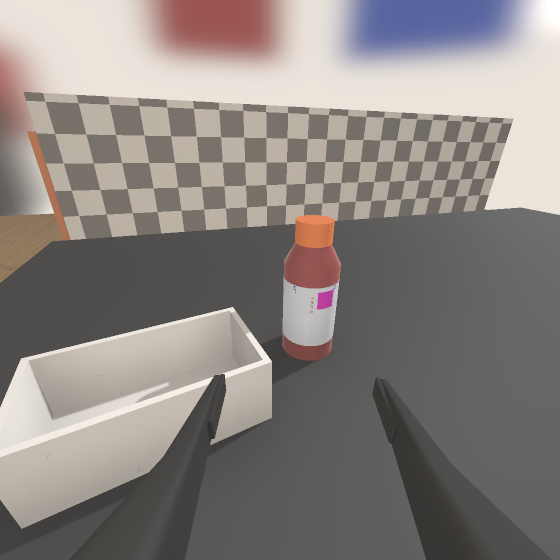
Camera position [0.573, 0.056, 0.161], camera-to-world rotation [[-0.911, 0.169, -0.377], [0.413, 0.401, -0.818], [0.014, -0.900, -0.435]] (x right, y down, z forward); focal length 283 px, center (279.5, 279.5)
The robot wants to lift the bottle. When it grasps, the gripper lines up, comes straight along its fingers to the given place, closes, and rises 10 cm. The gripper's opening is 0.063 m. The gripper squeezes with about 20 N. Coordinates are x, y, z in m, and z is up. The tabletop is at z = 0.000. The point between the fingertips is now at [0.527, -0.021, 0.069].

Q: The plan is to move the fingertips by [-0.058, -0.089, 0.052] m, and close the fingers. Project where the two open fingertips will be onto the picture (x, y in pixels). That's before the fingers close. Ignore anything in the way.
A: [270, 209] and [363, 210]

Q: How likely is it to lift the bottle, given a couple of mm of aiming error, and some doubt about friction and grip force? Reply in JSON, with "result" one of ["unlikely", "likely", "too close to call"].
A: {"result": "unlikely"}
